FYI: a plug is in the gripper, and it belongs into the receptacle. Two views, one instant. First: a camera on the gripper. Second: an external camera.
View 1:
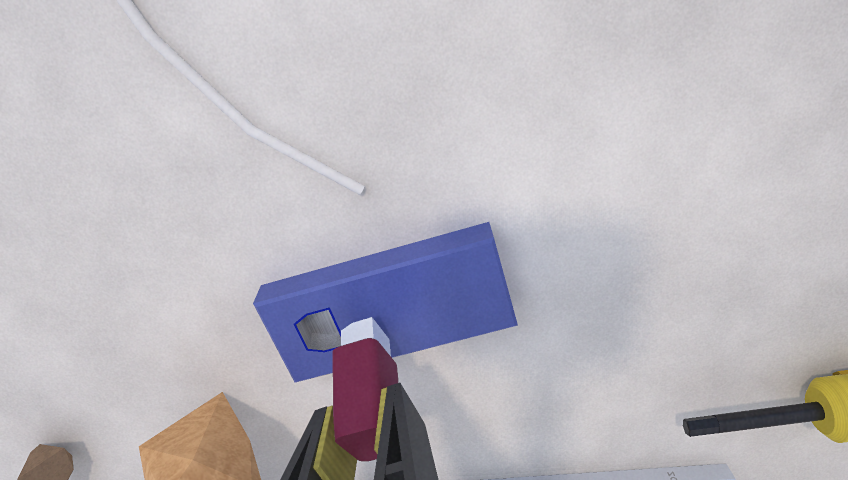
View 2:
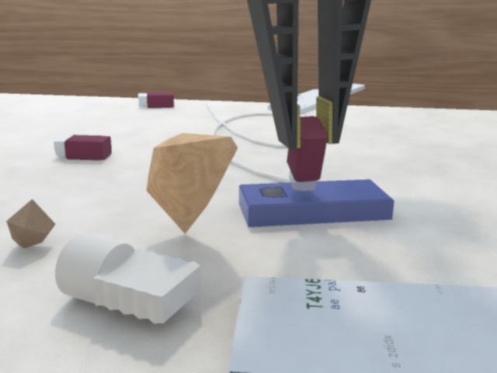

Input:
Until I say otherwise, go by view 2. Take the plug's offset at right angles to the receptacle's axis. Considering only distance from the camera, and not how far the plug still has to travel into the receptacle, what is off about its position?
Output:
It is too far from the camera
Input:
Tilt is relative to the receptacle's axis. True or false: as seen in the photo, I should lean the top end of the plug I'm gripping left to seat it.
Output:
True
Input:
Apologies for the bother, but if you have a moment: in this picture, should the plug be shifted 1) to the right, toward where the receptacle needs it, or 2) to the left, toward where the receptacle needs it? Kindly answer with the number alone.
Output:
2
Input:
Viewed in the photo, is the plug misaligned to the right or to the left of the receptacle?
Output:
Right
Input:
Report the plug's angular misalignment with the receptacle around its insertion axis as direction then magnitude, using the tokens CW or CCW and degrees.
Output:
CCW 4
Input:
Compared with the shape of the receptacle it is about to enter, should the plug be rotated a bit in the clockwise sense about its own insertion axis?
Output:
Yes
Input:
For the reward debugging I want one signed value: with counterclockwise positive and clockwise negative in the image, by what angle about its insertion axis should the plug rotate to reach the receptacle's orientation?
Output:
-4°
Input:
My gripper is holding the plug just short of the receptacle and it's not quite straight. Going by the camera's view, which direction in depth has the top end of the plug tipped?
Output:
Toward the camera
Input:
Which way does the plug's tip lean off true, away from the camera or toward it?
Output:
Away
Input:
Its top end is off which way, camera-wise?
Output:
Toward the camera.
